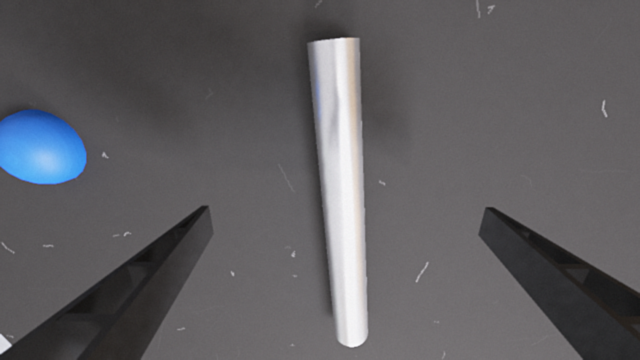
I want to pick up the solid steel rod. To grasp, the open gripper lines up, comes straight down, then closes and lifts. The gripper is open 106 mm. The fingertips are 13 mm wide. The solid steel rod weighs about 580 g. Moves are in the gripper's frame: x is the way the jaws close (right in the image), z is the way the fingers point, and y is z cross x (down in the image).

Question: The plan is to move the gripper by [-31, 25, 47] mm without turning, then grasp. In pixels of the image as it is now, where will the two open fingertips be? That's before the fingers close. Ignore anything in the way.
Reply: [193, 214] and [376, 215]

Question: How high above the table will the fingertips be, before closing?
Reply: 8 mm

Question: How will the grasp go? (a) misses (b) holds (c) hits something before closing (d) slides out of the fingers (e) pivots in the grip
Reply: b
